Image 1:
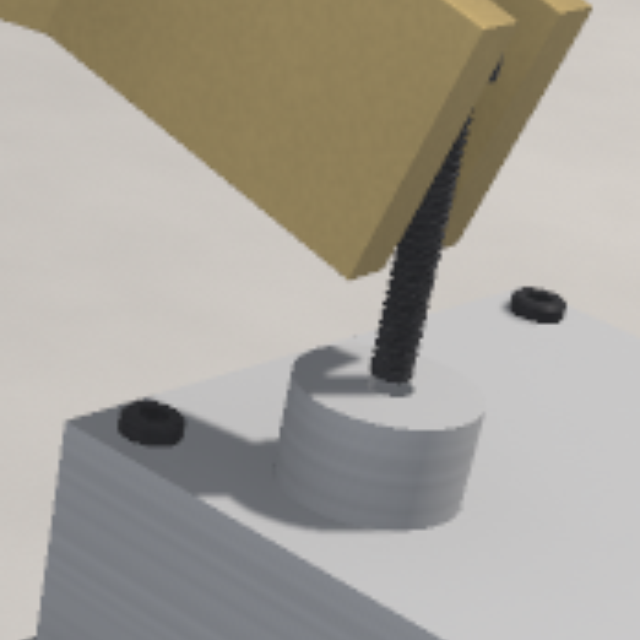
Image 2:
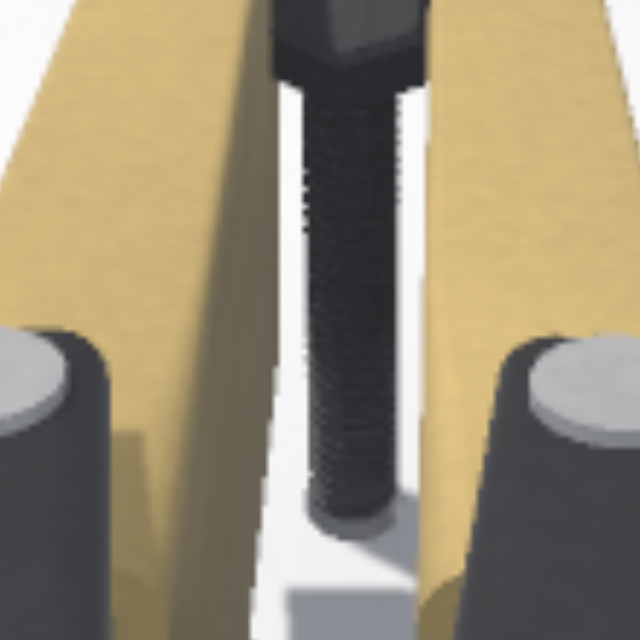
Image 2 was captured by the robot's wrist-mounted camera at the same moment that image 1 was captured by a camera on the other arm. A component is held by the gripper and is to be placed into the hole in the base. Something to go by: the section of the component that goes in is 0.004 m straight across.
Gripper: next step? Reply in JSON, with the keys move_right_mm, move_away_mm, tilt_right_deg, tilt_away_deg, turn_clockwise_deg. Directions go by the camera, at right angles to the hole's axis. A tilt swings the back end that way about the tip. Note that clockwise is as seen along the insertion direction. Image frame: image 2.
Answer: {"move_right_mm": 0.0, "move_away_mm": 0.1, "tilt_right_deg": 0, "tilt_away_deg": 0, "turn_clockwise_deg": 0}
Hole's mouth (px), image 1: (389,385)
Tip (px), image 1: (390,374)
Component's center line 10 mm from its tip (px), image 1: (414,265)
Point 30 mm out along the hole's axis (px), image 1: (466,39)
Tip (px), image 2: (353,488)
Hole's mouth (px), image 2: (354,501)
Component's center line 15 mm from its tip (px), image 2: (352,254)
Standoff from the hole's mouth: 1.0 mm
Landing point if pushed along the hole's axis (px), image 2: (354,503)
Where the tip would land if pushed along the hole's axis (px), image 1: (388,385)
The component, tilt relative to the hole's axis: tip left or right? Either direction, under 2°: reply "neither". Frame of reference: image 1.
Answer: neither
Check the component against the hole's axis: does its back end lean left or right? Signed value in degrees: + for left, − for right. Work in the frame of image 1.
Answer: 0
